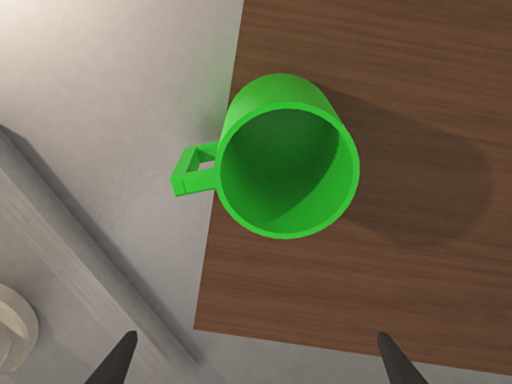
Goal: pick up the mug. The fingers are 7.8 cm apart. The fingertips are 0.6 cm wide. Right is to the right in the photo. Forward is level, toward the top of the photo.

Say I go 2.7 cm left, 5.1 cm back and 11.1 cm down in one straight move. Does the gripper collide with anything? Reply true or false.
false
